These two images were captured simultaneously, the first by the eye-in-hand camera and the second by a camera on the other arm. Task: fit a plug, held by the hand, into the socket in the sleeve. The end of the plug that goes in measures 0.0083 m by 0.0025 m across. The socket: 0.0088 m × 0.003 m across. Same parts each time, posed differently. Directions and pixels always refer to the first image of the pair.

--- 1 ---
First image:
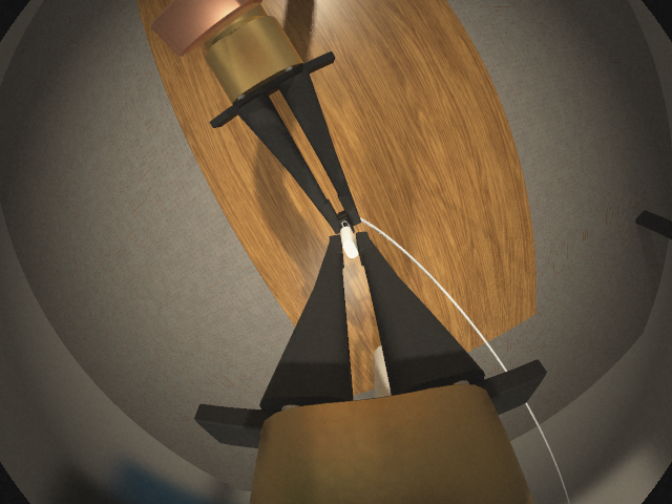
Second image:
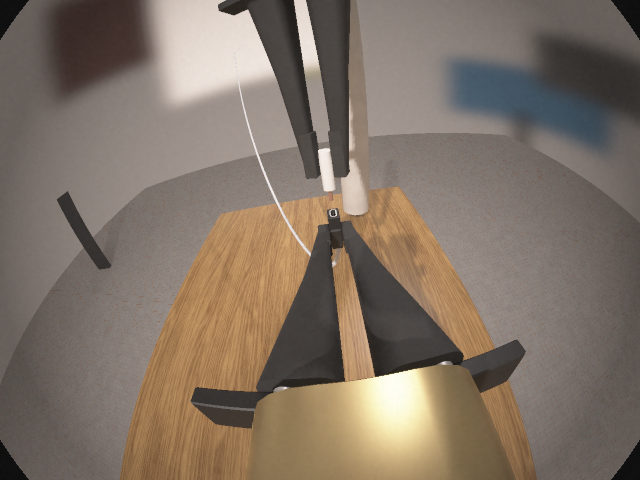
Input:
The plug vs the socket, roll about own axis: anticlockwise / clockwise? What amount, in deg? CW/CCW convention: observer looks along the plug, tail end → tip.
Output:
0°
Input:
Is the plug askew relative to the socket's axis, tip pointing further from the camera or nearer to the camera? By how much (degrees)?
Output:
0°
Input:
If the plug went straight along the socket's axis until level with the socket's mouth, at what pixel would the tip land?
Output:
(346, 227)

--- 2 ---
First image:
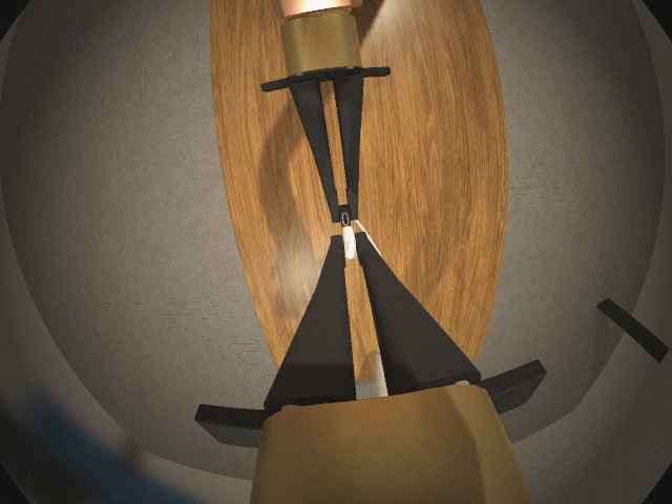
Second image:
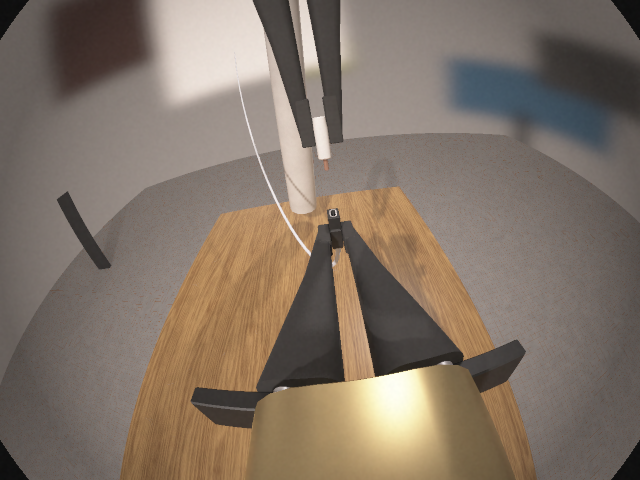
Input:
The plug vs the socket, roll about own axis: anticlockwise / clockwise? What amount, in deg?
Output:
0°
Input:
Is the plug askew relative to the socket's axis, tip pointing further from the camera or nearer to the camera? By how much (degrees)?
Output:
0°
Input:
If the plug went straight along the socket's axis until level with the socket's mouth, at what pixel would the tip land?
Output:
(345, 219)

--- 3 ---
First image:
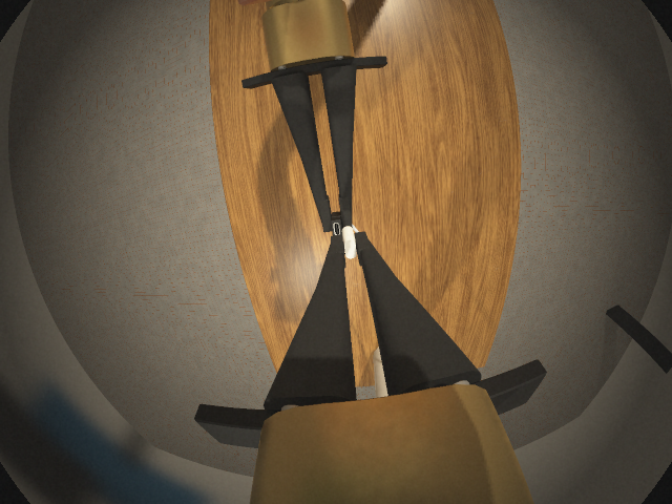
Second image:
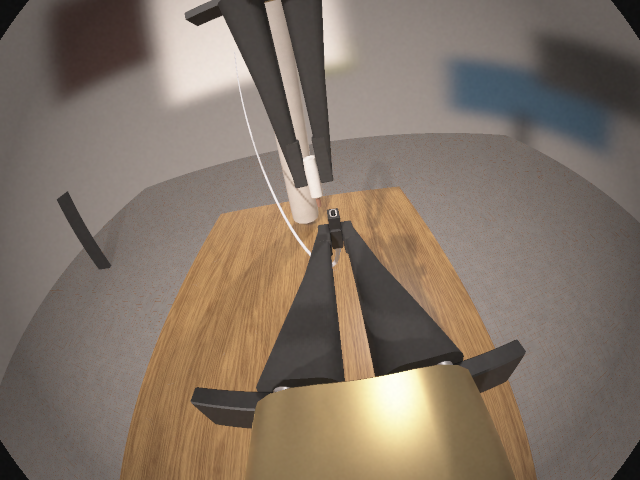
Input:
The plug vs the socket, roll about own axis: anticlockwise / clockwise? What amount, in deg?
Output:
0°
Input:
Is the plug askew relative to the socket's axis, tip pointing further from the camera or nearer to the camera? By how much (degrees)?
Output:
0°
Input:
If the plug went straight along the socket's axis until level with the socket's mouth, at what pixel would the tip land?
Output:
(347, 228)

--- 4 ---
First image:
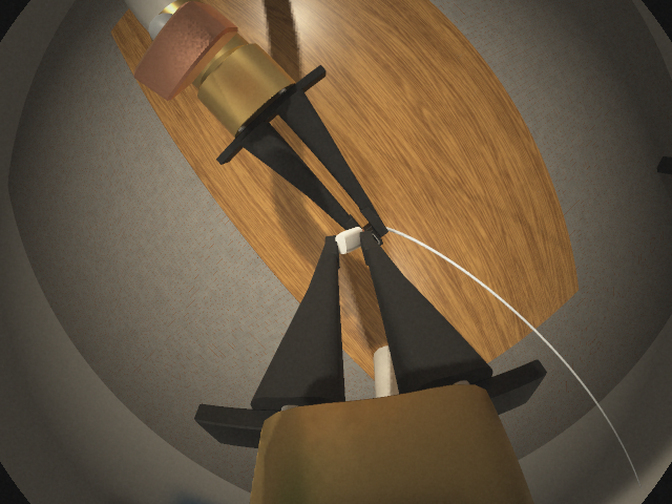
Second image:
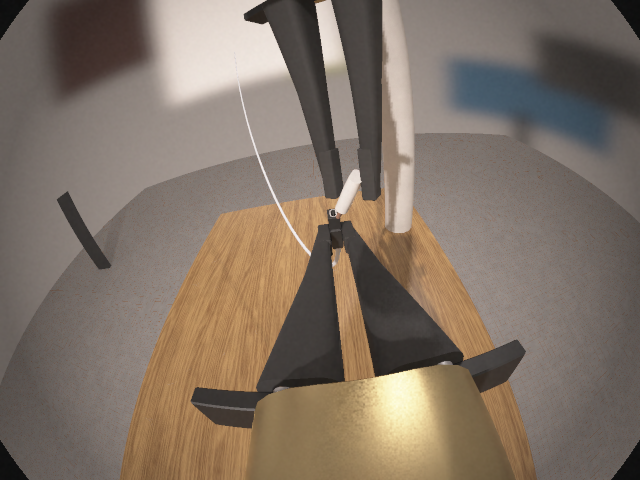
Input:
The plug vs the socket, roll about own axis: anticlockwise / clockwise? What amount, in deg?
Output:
Clockwise, 26°
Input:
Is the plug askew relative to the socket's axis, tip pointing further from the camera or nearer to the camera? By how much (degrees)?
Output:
Further, 14°
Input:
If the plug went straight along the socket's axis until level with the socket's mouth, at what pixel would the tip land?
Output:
(363, 233)

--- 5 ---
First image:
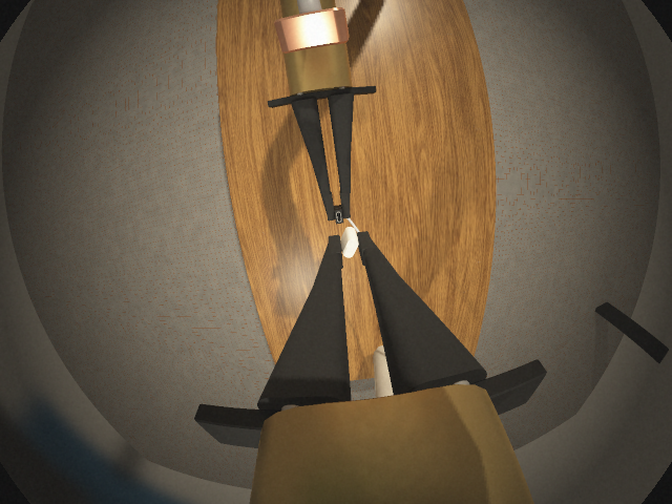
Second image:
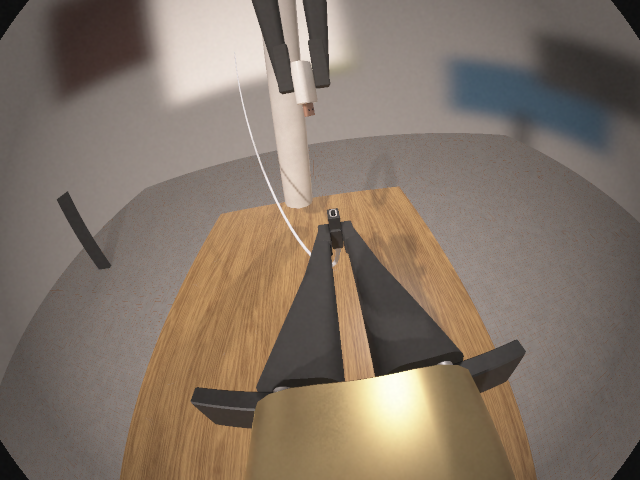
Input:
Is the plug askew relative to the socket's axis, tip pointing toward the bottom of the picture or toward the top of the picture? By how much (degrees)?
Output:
Up, 1°
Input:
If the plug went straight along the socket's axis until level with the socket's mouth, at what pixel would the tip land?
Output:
(343, 212)

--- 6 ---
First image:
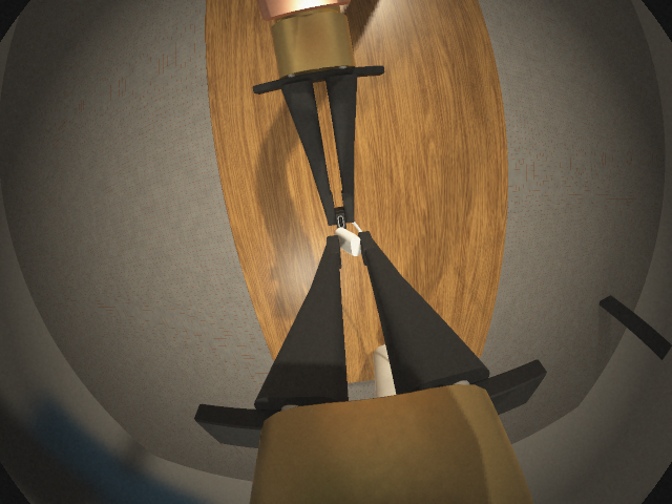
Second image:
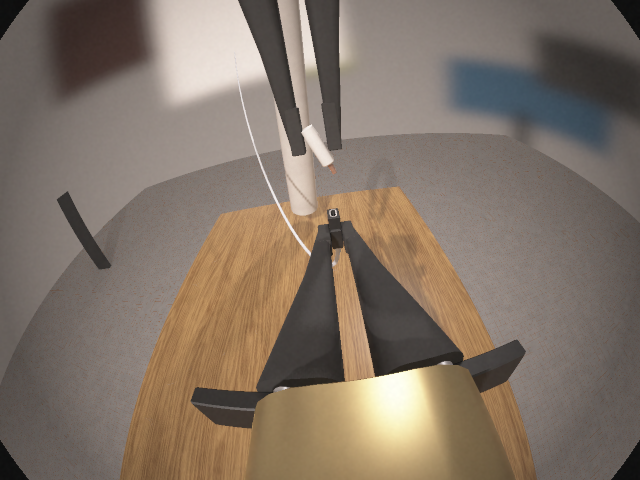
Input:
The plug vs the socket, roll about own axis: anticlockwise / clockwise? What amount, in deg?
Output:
Clockwise, 1°
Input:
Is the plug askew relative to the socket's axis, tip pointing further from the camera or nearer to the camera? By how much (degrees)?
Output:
Further, 4°
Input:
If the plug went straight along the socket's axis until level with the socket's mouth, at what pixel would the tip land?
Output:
(335, 222)
